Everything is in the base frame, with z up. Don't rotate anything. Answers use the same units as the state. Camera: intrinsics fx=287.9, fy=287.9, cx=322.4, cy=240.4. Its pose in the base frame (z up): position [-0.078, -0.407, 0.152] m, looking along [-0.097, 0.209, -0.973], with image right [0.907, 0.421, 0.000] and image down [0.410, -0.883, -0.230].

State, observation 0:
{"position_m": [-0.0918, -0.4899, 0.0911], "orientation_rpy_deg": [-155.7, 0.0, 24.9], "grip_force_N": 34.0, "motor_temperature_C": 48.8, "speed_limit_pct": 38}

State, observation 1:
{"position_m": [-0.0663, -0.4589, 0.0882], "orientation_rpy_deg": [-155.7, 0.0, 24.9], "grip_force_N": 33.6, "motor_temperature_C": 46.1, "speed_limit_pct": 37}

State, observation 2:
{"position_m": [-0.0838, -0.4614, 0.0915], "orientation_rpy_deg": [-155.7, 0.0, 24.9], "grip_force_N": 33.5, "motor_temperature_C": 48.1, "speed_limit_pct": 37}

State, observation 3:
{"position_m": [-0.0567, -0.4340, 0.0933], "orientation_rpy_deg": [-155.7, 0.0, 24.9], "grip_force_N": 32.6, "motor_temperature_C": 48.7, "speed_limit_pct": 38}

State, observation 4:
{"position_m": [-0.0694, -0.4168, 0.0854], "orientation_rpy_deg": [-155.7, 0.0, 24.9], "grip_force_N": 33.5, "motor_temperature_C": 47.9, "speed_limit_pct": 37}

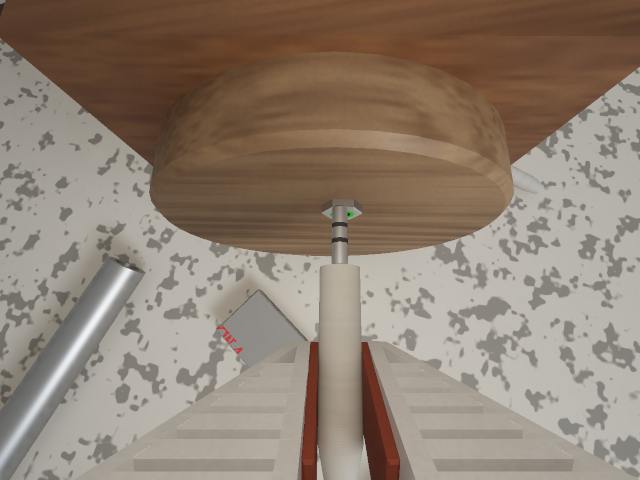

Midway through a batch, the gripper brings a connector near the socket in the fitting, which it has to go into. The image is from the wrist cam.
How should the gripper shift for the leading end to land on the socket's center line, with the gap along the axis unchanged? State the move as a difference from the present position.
[0.0009, 0.0004, -0.0060]
